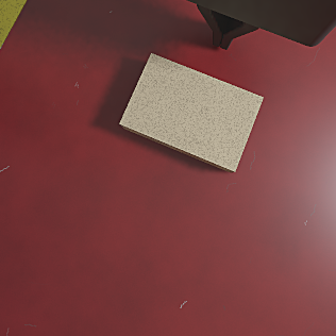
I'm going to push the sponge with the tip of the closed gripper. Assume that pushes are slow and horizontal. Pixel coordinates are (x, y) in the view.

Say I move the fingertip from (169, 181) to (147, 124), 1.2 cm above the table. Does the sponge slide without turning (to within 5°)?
No
